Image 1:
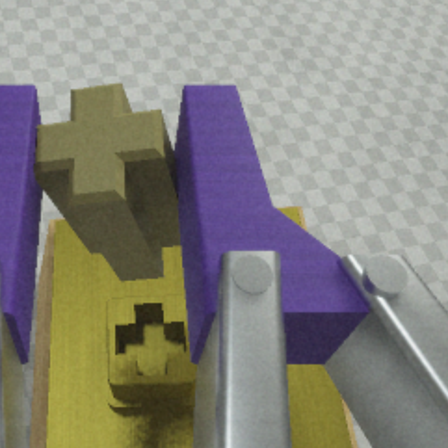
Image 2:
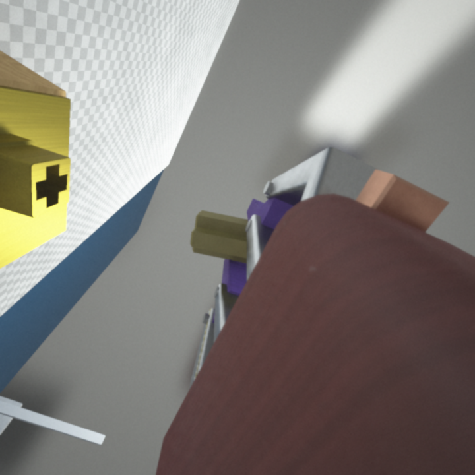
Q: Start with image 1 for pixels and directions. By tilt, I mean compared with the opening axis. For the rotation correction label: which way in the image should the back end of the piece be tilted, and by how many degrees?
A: Right, 9°
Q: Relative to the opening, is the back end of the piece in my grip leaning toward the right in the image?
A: No
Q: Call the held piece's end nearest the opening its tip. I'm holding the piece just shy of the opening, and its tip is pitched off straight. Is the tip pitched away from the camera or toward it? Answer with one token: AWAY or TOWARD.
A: AWAY
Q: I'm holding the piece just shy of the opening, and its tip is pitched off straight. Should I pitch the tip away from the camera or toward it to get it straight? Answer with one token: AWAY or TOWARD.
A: TOWARD
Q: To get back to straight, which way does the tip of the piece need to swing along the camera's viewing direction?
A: Toward the camera
